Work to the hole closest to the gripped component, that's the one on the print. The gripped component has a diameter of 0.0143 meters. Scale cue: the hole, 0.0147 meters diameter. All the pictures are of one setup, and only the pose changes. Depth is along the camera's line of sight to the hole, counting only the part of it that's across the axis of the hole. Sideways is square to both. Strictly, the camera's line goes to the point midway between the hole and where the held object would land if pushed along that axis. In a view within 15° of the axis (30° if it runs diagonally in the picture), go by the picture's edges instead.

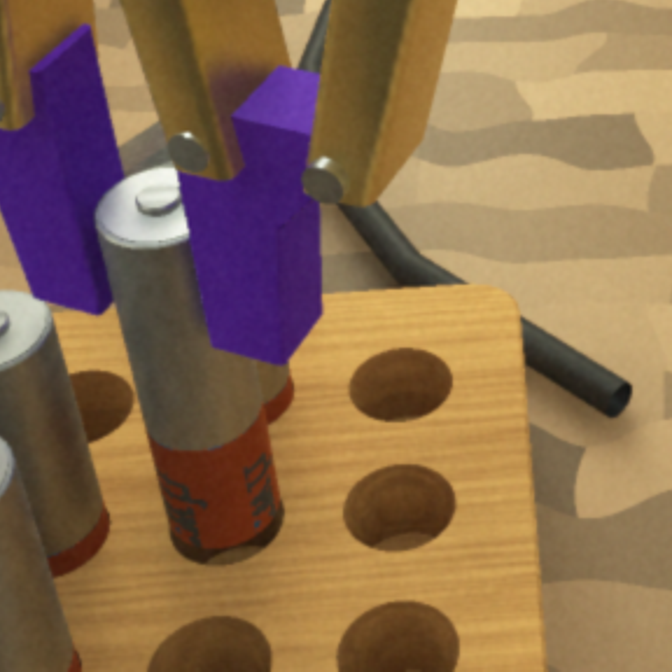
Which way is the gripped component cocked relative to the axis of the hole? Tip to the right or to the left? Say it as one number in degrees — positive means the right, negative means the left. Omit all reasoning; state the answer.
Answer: 0

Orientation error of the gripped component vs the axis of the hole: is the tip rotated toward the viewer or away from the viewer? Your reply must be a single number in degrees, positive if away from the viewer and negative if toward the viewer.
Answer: 0

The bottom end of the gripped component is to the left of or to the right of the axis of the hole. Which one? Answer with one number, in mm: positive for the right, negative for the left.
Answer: 0.0

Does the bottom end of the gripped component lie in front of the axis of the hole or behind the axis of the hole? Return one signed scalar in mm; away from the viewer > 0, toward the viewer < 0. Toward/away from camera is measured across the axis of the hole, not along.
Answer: 0.0

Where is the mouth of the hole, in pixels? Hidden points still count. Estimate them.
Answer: (227, 520)

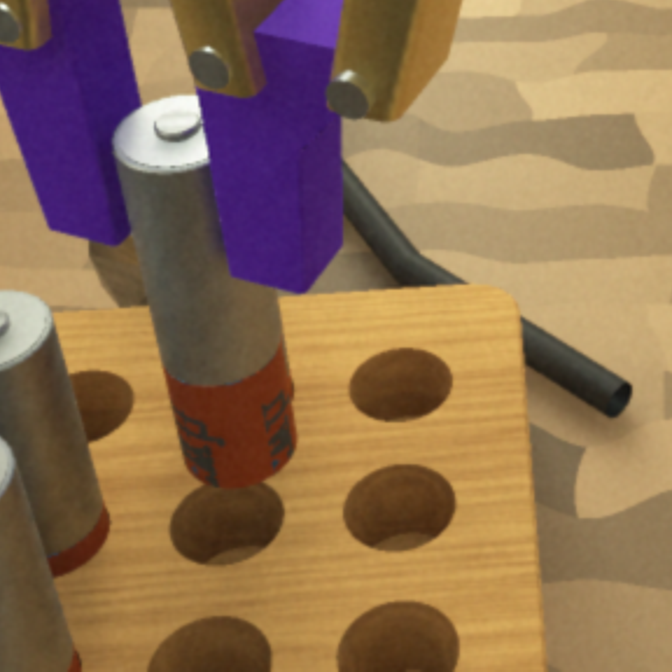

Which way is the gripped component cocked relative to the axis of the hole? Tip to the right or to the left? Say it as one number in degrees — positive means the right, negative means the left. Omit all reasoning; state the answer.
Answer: 0

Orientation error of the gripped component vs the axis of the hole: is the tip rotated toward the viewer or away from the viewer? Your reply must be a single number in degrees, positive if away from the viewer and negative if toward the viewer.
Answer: 0

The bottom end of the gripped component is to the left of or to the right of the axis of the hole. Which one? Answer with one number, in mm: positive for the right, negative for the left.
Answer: 3.5

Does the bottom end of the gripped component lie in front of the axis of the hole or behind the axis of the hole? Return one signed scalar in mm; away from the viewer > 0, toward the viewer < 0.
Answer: 1.2

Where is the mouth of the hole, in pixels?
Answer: (227, 520)

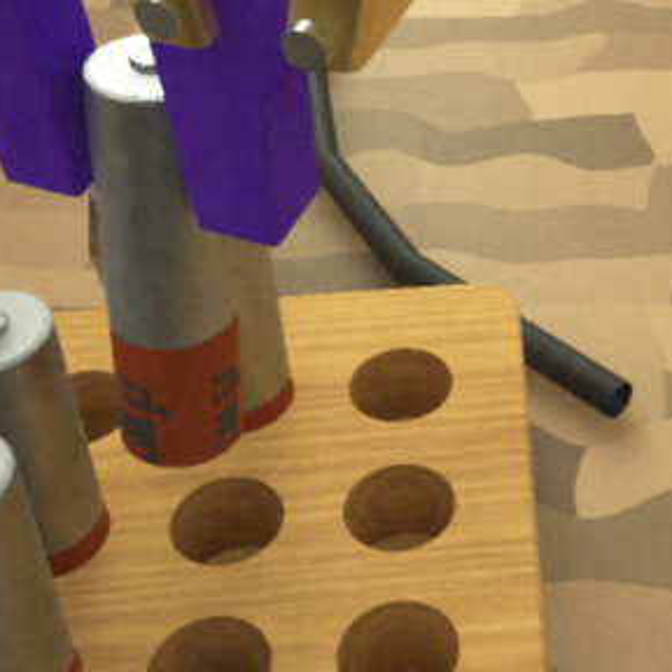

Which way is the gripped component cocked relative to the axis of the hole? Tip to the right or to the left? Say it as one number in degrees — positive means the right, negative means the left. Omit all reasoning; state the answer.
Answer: -6

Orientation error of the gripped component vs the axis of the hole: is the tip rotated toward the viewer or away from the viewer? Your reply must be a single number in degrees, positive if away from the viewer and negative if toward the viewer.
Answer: -3

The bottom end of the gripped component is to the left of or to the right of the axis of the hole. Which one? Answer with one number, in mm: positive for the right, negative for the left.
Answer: -2.8

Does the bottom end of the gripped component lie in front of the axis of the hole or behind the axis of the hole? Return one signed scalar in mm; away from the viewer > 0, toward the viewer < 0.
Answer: -4.3

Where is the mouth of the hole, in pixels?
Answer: (227, 520)

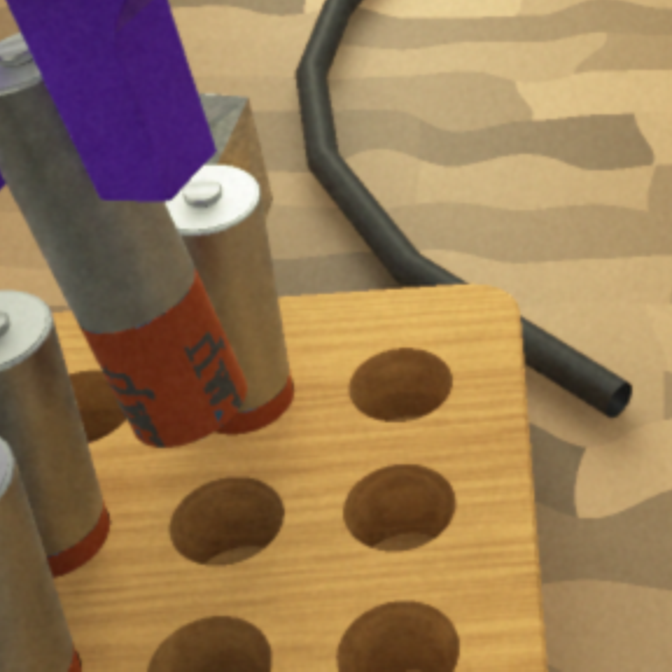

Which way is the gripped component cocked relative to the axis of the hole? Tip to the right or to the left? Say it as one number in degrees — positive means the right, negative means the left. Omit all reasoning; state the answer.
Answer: 10

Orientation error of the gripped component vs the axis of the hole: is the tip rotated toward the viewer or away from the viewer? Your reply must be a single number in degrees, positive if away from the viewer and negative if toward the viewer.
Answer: -8

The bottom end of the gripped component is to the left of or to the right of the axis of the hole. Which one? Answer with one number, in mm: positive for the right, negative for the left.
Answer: -1.4

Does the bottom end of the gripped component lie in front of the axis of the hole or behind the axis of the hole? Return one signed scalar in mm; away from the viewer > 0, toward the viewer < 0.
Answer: -1.9

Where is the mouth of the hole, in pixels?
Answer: (227, 520)

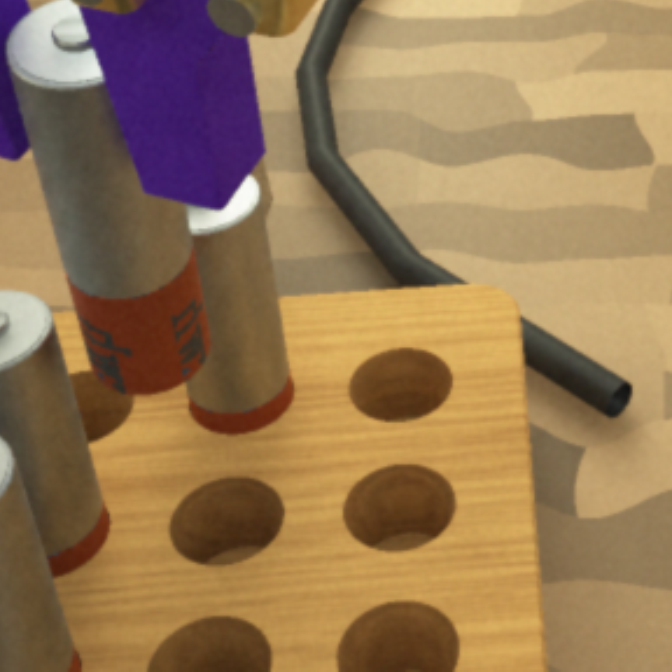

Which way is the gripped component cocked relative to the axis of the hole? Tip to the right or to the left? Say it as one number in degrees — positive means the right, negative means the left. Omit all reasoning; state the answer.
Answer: 0

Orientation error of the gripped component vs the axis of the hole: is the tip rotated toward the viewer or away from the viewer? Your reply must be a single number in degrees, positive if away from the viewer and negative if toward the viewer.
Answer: 9

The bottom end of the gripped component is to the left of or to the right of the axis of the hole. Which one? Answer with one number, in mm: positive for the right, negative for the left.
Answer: -4.5

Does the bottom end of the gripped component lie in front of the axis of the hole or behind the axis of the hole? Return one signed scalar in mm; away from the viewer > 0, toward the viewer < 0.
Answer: 4.2

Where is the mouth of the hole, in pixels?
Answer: (227, 520)

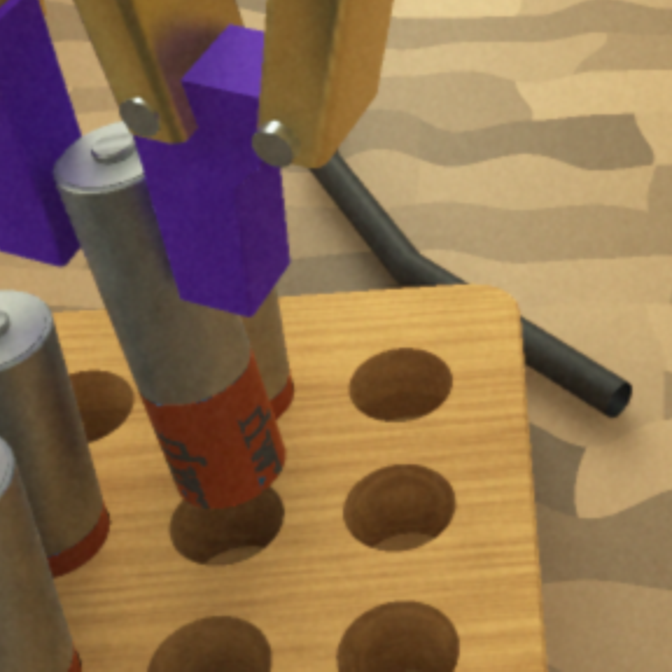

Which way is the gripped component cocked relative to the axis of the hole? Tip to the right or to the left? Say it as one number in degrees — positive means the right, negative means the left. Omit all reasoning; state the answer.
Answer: 6

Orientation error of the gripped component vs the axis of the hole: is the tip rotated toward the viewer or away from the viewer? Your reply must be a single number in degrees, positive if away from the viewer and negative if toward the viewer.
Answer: -5

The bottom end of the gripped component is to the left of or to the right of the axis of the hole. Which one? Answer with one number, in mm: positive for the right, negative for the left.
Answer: 1.9

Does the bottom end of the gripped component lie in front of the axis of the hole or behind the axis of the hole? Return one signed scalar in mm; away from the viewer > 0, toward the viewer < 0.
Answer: 2.1

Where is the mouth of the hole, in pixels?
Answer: (227, 520)
